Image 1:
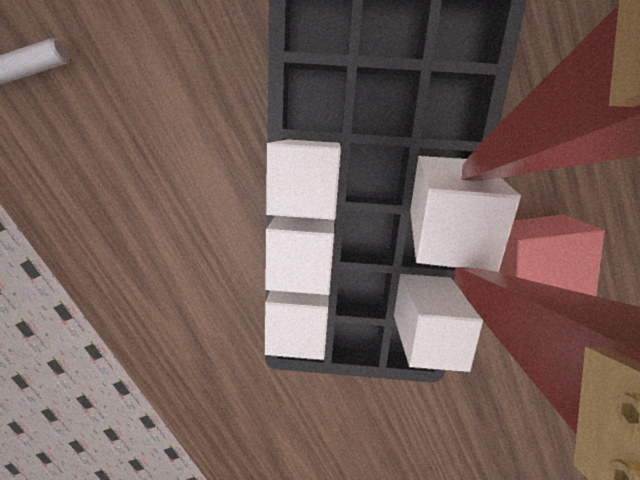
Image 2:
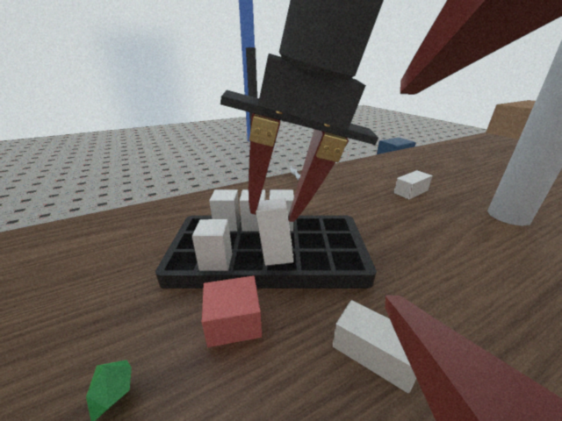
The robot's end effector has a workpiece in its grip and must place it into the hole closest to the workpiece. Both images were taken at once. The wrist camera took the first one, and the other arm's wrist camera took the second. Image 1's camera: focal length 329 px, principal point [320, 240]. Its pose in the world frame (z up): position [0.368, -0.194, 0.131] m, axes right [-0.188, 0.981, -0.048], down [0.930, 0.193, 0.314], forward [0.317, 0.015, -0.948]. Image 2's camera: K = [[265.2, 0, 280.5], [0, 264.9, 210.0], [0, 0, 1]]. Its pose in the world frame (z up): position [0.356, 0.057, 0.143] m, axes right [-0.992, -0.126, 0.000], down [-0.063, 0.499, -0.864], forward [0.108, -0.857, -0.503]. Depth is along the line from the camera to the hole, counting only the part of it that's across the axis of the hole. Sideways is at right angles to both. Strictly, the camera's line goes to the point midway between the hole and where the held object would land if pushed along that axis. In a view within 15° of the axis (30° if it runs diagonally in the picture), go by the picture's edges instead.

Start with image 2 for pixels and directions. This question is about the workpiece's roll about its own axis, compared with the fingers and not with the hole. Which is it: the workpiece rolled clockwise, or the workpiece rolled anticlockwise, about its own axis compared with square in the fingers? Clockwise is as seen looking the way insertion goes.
clockwise
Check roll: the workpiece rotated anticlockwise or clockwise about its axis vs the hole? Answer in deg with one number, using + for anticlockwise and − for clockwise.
1.3
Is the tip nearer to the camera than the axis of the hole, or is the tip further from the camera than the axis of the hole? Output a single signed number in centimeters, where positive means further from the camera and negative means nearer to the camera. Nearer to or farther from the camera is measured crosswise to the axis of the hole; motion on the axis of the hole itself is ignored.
0.1
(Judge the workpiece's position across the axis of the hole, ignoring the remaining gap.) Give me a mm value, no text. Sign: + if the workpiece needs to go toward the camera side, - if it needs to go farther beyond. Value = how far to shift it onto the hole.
1
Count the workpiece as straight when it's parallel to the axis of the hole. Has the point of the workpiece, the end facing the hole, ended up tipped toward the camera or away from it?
Toward the camera
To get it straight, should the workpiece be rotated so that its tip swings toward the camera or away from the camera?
Away from the camera
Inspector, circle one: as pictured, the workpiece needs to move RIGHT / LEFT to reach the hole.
Right
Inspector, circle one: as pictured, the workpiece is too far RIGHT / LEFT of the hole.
Left
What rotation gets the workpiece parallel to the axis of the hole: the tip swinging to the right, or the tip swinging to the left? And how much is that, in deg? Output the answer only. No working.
7.1 degrees left
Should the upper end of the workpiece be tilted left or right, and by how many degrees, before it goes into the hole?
Right, 7.1 degrees
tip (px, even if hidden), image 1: [443, 186]
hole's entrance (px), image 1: [444, 179]
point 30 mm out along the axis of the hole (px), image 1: [468, 190]
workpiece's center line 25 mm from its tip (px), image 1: [451, 202]
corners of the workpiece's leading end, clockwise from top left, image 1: [420, 157], [477, 161], [465, 213], [412, 208]
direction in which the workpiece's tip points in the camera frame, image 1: [0.20, -0.41, 0.89]
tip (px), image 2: [279, 256]
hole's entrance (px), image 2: [281, 260]
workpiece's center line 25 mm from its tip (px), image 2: [275, 233]
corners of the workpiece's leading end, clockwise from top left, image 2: [267, 251], [291, 249], [292, 262], [266, 265]
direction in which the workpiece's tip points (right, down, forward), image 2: [0.12, 0.92, 0.36]
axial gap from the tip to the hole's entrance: 0.4 cm
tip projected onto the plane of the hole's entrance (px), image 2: [279, 259]
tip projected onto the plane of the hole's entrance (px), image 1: [440, 184]
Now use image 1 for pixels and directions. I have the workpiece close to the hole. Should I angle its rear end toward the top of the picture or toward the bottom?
Top
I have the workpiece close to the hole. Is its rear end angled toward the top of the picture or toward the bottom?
Bottom
